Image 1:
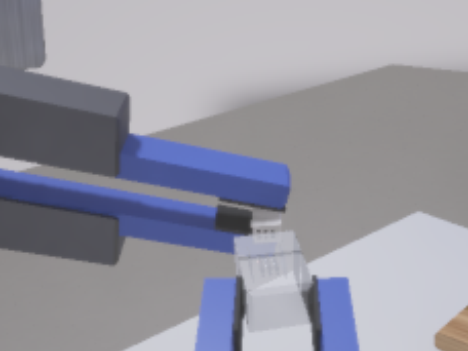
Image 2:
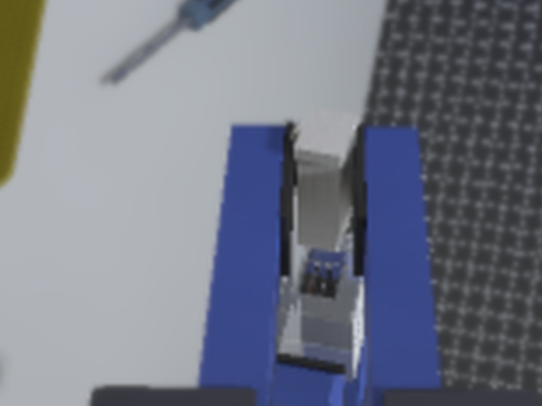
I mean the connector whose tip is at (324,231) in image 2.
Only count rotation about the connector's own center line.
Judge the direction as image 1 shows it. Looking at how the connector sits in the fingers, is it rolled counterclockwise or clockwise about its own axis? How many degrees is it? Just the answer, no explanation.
15° counterclockwise

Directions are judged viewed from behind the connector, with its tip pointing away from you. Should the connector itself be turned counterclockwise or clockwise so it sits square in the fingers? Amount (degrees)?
15° counterclockwise

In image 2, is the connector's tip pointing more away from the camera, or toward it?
away
